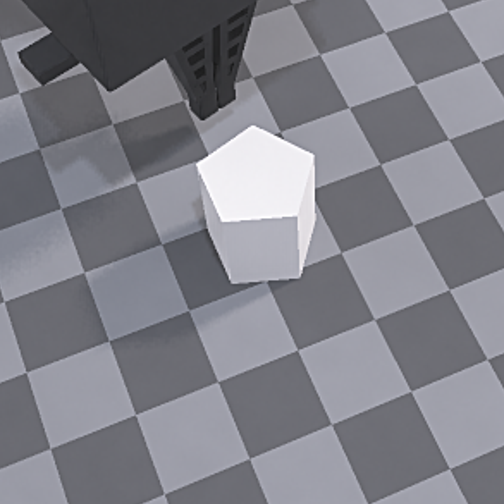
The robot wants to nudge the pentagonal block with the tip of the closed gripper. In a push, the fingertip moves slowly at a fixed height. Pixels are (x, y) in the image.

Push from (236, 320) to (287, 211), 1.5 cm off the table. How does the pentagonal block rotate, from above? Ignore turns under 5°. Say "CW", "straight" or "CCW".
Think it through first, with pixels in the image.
In the image, it goes mostly up.
The center of mass is at (259, 209). Projected to the push's height, it's at (260, 218).
The push's line passes right of the center of mass.
Pushing up, right of the center of mass, turns it counterclockwise.
Answer: CCW
